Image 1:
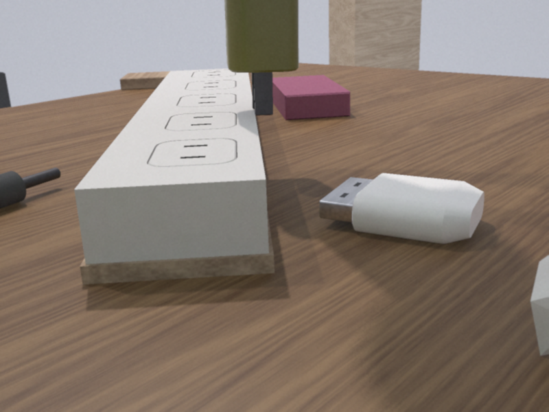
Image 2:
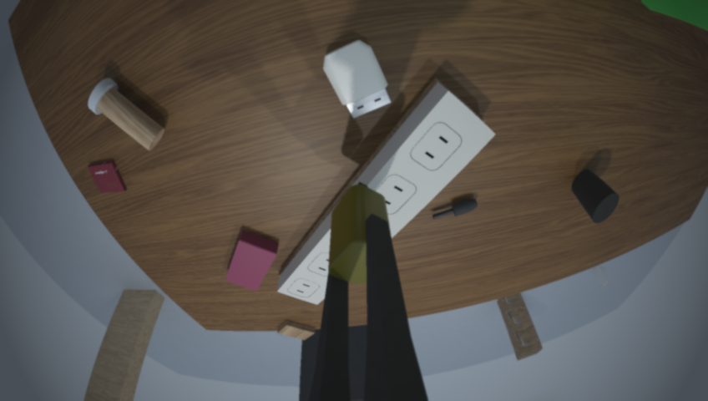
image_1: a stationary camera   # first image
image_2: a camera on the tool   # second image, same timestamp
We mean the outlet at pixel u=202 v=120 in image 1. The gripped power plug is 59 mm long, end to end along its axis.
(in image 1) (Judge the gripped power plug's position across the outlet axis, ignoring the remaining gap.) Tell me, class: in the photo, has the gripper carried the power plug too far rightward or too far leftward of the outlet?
It has carried it too far rightward.
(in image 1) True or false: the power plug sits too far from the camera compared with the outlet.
True
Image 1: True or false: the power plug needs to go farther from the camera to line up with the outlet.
False
